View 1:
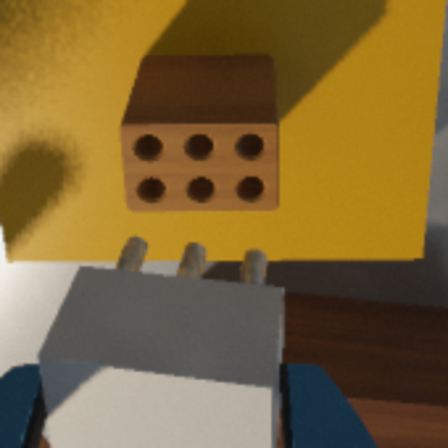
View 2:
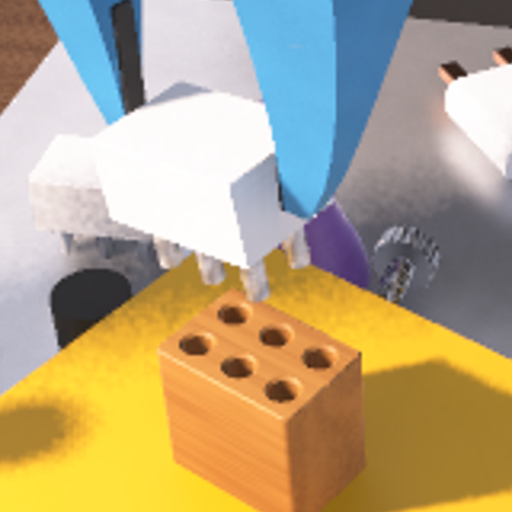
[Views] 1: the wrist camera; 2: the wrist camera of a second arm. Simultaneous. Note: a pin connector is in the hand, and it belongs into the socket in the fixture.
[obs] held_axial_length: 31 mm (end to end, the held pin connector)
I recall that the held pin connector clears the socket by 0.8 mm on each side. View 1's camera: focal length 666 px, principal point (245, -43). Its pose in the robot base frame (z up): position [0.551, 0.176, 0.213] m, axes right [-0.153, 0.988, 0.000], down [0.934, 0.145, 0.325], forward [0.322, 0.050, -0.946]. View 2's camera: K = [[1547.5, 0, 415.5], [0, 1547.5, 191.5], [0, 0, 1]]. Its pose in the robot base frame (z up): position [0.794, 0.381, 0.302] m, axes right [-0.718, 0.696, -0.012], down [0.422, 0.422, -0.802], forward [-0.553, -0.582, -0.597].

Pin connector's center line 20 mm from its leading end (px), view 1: (172, 366)
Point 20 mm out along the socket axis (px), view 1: (194, 228)
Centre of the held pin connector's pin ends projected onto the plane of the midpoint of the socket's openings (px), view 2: (245, 364)
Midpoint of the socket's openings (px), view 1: (200, 168)
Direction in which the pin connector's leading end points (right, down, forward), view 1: [0.14, -0.35, 0.93]
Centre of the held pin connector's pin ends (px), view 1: (196, 275)
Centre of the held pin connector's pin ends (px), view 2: (234, 261)
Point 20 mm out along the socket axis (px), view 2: (251, 277)
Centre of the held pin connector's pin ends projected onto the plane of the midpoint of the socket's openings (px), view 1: (204, 185)
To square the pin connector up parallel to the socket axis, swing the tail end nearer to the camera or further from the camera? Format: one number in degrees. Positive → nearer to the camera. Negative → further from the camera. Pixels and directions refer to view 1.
2
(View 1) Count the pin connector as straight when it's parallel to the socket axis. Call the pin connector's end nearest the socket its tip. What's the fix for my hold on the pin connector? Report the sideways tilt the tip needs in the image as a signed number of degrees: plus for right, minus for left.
-8°
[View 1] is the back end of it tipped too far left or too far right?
left
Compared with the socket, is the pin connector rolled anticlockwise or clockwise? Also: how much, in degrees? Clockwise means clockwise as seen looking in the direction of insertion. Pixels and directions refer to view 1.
Clockwise, 1°
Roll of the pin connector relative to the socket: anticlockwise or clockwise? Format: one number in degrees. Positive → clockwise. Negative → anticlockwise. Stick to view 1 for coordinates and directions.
1
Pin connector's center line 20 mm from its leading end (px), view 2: (214, 177)
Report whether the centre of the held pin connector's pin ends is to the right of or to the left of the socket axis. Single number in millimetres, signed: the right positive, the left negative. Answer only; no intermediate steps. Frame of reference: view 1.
1
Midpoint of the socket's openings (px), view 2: (258, 350)
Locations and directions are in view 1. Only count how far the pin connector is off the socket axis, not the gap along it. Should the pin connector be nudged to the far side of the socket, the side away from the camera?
No
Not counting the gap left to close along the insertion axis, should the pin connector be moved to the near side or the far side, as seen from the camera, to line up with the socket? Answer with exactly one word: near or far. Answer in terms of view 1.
near
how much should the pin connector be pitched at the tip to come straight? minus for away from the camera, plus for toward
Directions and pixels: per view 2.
-5°
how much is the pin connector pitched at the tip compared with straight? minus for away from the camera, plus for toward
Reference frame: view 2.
+5°
